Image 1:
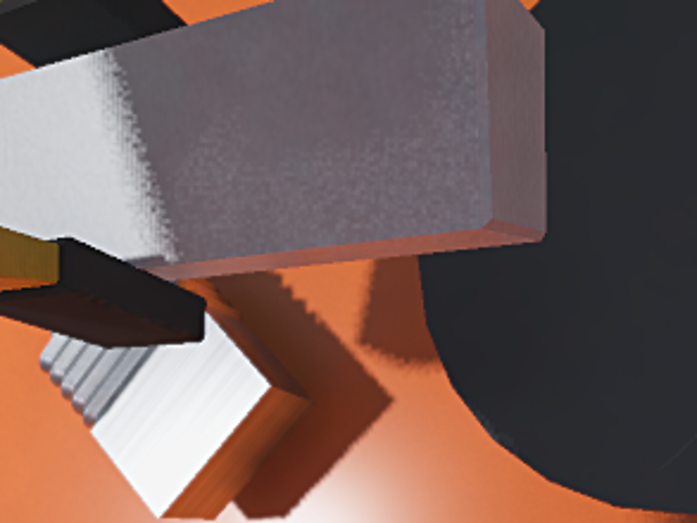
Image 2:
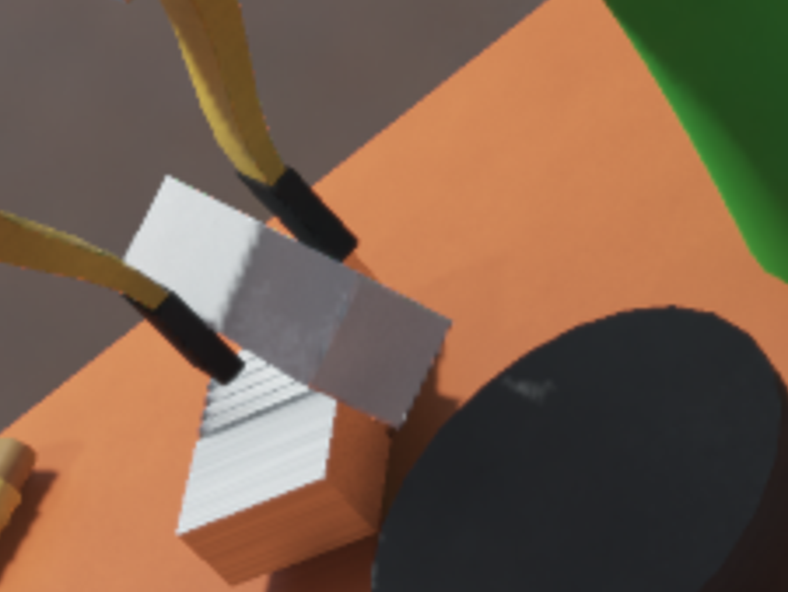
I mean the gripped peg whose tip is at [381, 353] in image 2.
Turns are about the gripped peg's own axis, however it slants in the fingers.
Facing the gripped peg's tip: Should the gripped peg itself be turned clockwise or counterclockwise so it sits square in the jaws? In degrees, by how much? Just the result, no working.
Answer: 18° clockwise
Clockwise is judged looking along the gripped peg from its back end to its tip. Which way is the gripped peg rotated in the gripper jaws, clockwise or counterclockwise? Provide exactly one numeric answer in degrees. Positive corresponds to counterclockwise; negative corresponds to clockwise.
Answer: -18
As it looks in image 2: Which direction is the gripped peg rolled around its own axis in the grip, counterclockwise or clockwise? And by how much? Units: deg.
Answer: 18° counterclockwise
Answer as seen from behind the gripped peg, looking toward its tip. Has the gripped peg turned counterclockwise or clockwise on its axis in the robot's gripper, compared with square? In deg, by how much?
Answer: 18° clockwise
